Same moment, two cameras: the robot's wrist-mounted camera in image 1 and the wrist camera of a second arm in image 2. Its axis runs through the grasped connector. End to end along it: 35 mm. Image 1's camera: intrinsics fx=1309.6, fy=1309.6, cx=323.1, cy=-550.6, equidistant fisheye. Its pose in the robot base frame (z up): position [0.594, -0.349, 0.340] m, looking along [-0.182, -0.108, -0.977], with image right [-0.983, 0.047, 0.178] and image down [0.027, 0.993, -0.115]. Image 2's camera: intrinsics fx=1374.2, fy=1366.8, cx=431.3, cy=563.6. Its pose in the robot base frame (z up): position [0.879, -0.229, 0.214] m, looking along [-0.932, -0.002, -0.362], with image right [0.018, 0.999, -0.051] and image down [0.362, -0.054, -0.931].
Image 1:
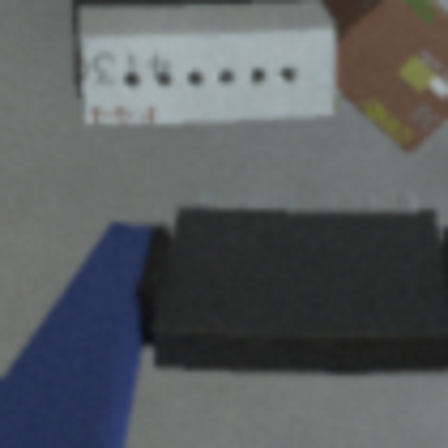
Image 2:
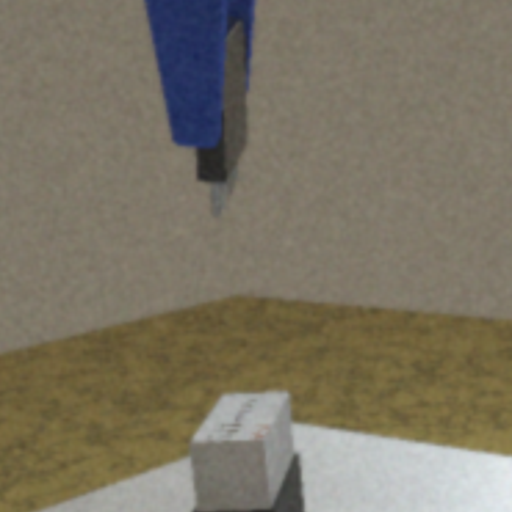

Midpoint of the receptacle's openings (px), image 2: (241, 415)

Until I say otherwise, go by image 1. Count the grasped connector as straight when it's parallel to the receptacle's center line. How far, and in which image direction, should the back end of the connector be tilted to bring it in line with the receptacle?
12° to the right

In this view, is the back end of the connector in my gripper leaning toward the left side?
Yes
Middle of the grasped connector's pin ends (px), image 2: (225, 197)
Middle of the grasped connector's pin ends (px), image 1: (307, 198)
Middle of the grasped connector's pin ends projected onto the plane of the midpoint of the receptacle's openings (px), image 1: (259, 76)

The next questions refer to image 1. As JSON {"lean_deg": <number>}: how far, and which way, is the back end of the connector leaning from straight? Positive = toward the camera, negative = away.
{"lean_deg": -2}

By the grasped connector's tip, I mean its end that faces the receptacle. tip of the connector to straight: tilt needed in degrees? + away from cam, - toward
+2°
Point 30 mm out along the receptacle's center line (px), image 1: (230, 150)
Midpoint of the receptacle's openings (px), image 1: (209, 78)

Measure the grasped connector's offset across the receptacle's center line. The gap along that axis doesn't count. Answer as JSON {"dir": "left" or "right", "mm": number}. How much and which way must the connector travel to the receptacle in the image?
{"dir": "left", "mm": 8}
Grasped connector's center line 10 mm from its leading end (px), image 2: (223, 151)
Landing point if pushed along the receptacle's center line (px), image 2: (247, 406)
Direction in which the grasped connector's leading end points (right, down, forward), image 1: [0.01, 0.03, 1.00]

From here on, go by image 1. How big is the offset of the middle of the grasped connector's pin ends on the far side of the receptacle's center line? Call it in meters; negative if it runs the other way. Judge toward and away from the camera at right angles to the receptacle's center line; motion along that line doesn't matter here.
0.002

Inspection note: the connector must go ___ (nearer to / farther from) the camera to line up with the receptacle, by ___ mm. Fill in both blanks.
Nearer to, 2 mm
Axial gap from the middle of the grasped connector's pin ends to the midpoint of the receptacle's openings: 0.047 m
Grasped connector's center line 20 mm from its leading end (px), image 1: (305, 282)
